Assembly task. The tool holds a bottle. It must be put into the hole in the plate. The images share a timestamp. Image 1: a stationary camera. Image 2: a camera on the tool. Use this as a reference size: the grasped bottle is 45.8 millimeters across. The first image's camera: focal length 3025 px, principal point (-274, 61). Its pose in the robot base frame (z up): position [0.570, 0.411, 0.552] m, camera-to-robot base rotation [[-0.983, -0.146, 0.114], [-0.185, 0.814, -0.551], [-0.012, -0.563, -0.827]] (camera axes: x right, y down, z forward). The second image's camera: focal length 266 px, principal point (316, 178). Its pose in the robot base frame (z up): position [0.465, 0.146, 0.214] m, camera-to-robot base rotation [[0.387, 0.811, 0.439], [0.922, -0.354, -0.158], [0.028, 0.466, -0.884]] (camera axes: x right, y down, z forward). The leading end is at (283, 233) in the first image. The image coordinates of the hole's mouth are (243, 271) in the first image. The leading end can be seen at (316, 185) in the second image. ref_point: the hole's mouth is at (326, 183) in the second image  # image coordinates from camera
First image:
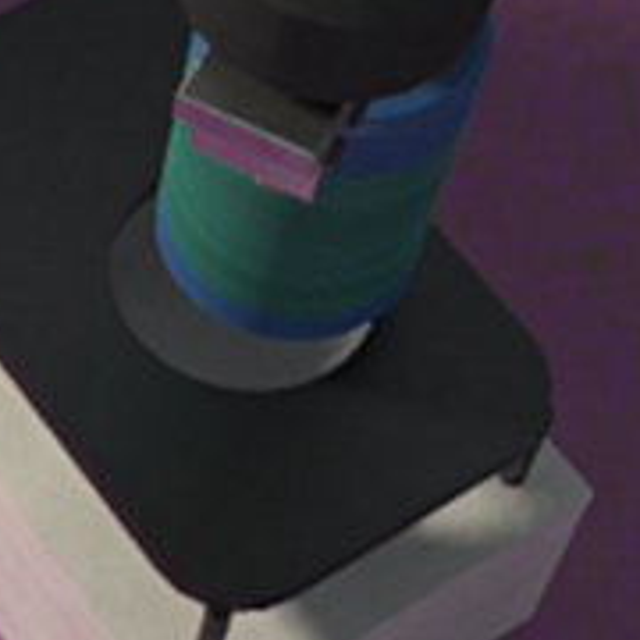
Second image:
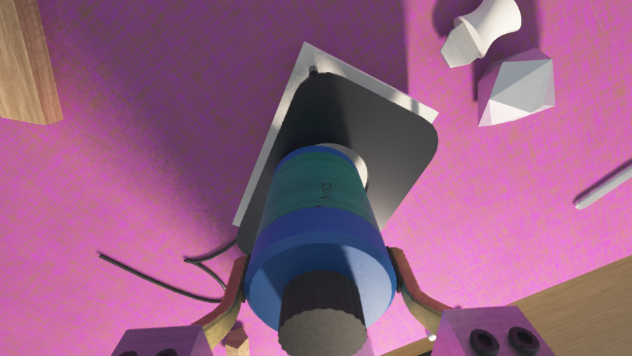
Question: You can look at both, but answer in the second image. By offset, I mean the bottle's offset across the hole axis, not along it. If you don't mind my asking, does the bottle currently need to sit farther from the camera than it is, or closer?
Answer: farther
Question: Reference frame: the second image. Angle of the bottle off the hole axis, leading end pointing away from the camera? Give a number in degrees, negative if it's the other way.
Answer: +1
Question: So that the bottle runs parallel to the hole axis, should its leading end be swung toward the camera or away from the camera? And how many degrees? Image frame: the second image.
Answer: toward, 1°
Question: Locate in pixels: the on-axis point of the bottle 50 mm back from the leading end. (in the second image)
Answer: (319, 252)
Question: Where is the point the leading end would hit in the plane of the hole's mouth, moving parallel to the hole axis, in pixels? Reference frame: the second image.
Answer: (315, 178)
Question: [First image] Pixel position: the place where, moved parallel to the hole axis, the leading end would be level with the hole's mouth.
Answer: (277, 257)
